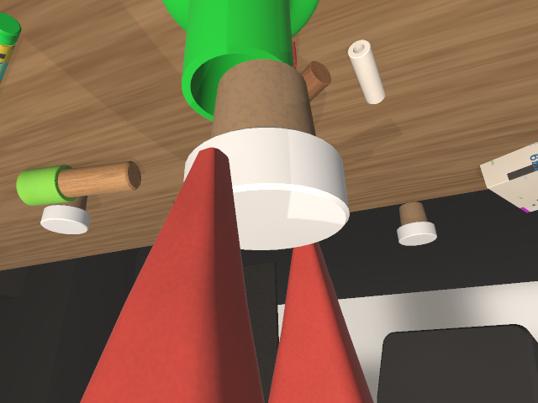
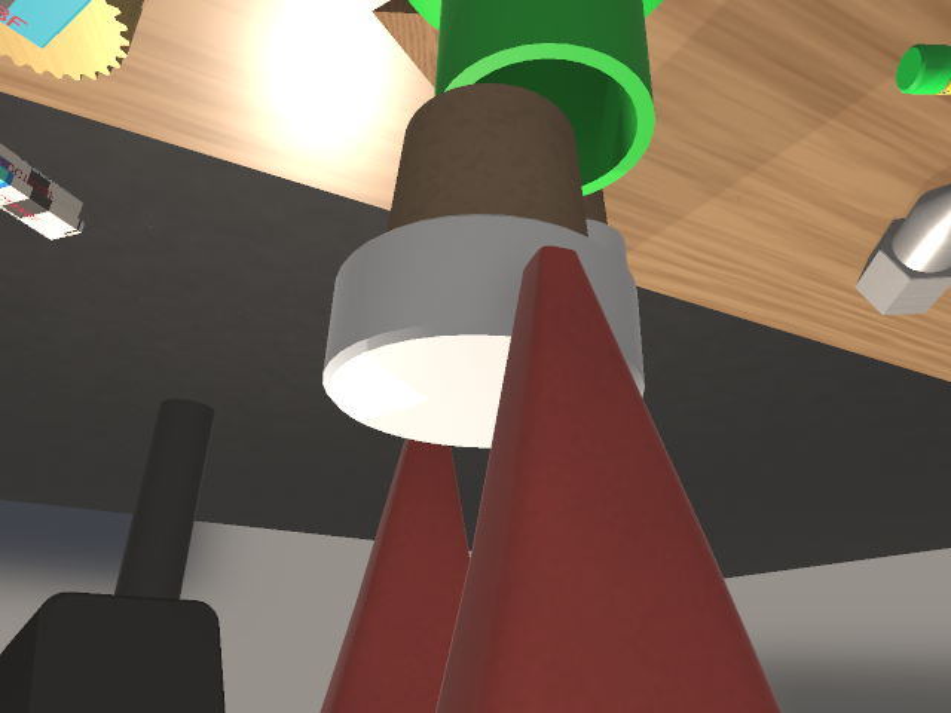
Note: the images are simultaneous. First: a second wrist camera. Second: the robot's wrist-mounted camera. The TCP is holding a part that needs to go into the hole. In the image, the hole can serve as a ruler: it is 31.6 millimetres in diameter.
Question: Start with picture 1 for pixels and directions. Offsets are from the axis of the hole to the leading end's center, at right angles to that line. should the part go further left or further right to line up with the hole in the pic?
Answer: further left
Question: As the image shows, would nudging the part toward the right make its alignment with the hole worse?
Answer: Yes
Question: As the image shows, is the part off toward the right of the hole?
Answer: Yes
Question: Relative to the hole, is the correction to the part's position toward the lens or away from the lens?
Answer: Away from the lens
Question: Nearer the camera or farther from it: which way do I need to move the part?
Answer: Farther from it.
